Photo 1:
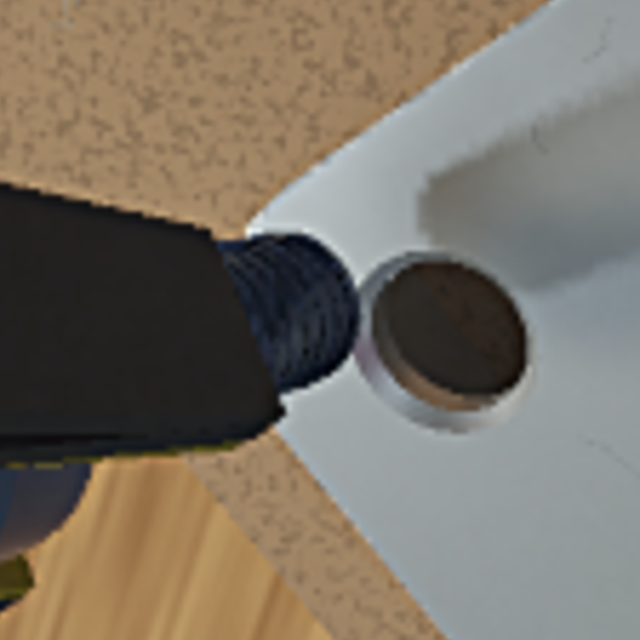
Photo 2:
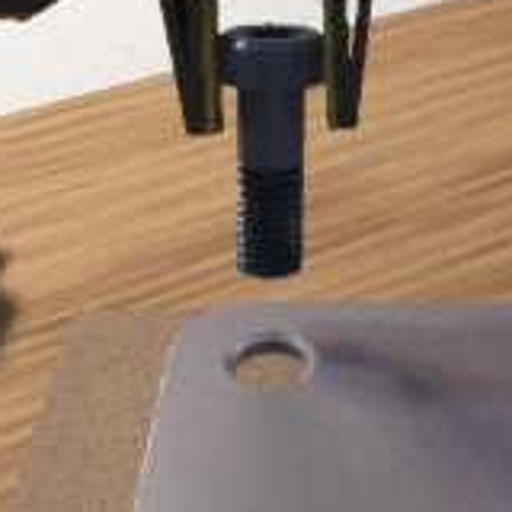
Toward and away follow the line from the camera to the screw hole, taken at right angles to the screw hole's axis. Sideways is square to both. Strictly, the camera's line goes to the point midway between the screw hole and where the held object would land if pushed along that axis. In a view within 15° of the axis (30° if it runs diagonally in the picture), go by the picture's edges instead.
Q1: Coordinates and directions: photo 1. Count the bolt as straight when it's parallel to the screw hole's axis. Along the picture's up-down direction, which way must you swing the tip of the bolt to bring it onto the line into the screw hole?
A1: Upward

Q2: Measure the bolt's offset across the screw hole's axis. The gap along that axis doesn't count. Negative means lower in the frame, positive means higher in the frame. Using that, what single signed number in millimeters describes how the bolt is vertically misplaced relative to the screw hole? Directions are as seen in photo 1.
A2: +9.6 mm
